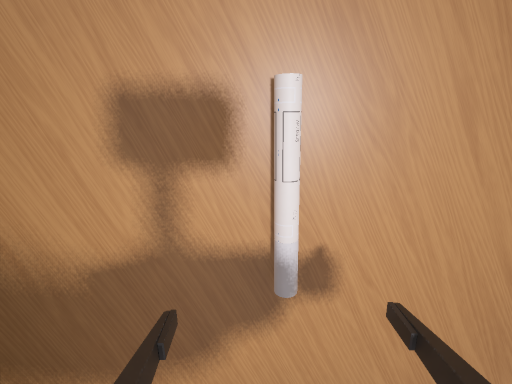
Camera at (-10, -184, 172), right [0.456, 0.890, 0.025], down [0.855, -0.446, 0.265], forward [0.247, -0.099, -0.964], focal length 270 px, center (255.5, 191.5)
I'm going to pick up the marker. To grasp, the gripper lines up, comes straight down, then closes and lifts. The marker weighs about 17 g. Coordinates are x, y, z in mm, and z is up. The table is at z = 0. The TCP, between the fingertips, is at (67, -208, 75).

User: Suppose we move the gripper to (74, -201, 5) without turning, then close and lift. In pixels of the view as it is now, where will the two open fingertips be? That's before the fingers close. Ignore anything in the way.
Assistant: (218, 246) and (349, 242)

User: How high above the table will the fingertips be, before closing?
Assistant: 5 mm

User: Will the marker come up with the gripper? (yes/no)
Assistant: yes

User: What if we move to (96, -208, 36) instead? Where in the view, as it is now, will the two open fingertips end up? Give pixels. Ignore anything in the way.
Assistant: (220, 306) and (370, 301)

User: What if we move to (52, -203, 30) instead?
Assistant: (191, 237) and (347, 232)

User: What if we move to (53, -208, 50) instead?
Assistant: (175, 261) and (353, 255)

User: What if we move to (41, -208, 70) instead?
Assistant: (147, 262) and (359, 255)

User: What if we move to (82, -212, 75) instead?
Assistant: (188, 345) and (389, 337)

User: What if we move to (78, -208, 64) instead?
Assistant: (195, 316) and (382, 309)
